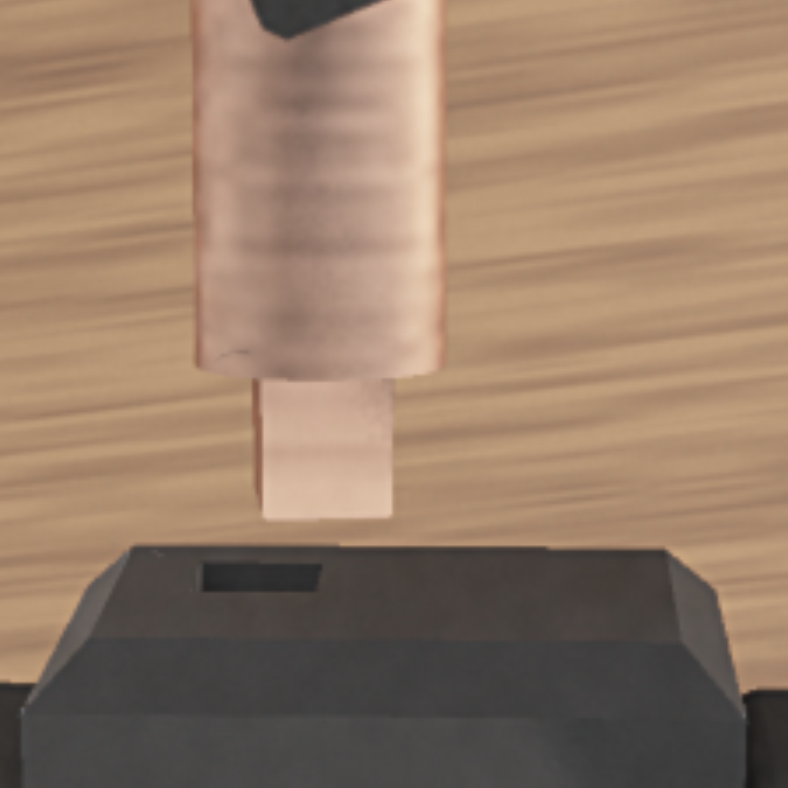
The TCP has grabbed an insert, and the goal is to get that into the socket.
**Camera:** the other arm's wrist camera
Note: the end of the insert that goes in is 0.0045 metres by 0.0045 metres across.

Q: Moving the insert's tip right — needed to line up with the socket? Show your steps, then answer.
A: Tip at (322, 504), socket at (257, 577)
Gap along the axis ≈ 5.0 mm
Pushed straight in, it lands at (323, 643)
Its miss has a component of 65.2 px right
Scale that way ≈ 27.17 px/mm
Offset = 65.2 / 27.17 = 2.4 mm
=> No
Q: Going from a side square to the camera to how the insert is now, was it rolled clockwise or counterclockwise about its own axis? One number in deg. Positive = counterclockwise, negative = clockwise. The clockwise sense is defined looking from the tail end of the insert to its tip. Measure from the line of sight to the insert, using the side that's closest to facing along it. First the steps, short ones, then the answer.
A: Across its tip, its midline runs from (258, 505) to (385, 503)
Square to the camera, that would run from (258, 504) to (386, 505)
So it's rolled about 5° counterclockwise
=> 5
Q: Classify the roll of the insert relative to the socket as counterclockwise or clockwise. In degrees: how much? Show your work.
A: Across its tip, its midline runs from (258, 505) to (385, 503)
Matched to the socket, that would run from (258, 503) to (386, 505)
So it's rolled about 8° counterclockwise
=> Counterclockwise, 8 degrees
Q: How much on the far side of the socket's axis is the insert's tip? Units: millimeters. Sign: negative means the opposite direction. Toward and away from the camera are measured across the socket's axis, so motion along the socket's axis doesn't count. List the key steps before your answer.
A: Tip at (322, 504), socket at (257, 577)
Gap along the axis ≈ 5.0 mm
Pushed straight in, it lands at (323, 643)
Its miss has a component of 66.2 px toward the camera
Scale that way ≈ 6.63 px/mm
Offset = 66.2 / 6.63 = 10.0 mm
=> -10.0
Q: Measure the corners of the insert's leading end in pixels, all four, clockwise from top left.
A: (253, 491), (379, 489), (392, 518), (262, 520)
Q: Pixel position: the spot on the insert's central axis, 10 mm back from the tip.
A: (320, 215)
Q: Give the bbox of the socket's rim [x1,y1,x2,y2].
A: [189, 562, 323, 592]
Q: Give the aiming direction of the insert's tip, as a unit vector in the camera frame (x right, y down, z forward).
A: [-0.02, 0.94, 0.34]
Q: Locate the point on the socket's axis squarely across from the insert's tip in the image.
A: (255, 448)
